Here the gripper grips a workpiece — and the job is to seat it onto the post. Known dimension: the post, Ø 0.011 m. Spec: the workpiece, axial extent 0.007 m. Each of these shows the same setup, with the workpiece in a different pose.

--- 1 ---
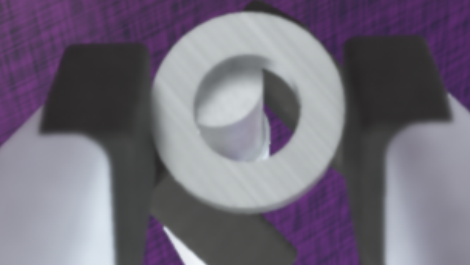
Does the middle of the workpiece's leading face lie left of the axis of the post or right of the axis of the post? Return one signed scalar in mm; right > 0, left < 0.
4
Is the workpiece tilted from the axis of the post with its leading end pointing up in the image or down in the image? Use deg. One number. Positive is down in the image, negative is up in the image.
0
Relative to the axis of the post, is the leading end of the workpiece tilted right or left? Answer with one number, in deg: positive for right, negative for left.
1

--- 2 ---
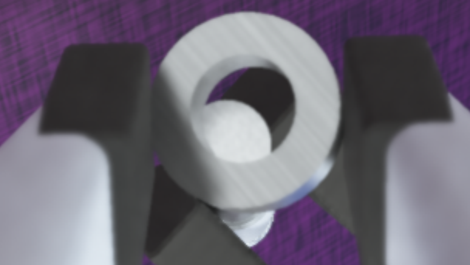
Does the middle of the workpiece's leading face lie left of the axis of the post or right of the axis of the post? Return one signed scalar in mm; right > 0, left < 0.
3
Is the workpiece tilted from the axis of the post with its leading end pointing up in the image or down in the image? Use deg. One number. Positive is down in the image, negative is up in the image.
0
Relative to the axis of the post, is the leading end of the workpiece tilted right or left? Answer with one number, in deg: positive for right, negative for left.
10

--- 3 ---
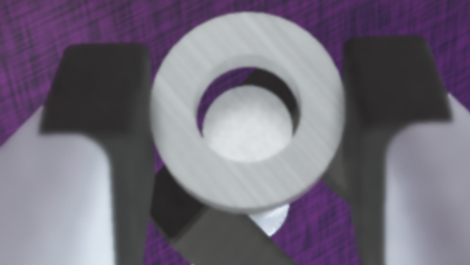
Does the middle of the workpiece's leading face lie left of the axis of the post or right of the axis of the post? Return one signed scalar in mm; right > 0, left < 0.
0
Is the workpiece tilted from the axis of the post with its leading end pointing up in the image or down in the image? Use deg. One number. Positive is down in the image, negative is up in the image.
0
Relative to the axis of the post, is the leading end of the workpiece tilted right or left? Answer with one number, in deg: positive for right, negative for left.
0

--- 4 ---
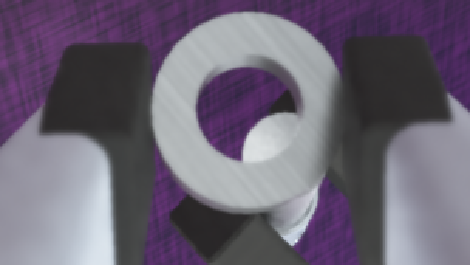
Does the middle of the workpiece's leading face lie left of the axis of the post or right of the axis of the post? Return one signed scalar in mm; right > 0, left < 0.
-5
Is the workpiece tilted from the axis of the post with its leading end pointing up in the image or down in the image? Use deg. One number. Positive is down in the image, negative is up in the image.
0
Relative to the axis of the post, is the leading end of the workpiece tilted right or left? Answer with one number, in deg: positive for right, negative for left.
-3

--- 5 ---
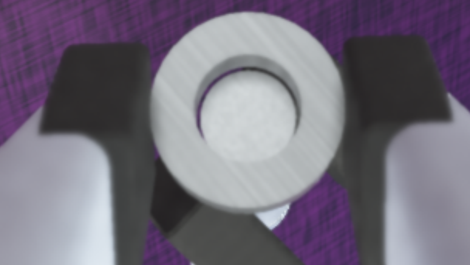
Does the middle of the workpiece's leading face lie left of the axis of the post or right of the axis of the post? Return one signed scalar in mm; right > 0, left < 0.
0
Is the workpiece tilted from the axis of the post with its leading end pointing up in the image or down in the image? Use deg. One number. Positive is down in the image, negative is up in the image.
0
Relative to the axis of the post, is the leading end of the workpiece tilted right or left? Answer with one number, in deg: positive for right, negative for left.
0
